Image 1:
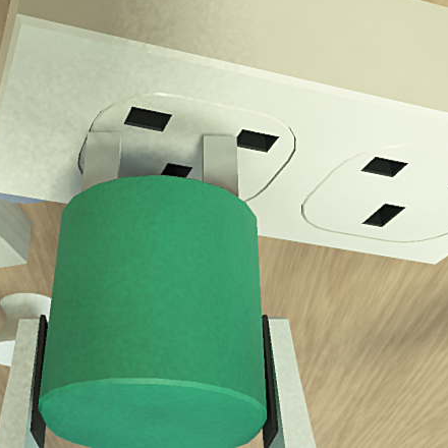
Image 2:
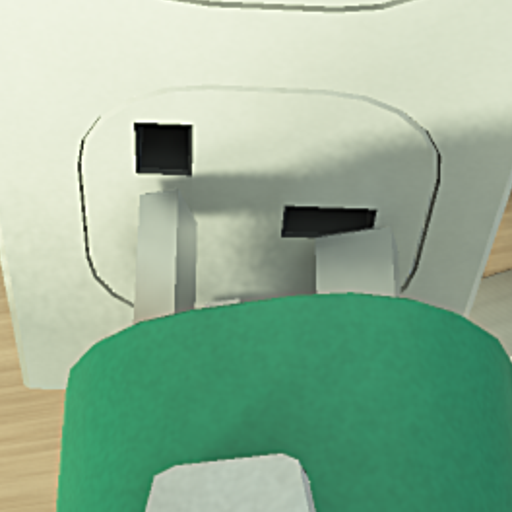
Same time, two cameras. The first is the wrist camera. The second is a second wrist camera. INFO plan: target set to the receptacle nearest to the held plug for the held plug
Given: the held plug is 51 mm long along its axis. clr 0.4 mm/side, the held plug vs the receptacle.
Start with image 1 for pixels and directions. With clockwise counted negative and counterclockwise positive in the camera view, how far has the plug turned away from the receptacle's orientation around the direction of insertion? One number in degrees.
+18°
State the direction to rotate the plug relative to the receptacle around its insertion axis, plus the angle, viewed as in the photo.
clockwise, 18°
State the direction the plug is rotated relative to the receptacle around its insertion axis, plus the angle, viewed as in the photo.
counterclockwise, 18°
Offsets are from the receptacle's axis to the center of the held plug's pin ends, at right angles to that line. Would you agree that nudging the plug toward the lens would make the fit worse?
No
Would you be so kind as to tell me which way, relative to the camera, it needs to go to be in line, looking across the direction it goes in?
Toward the camera
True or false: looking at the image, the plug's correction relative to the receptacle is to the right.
True
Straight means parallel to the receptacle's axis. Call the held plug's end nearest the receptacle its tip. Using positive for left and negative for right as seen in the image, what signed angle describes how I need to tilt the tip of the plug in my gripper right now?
2°
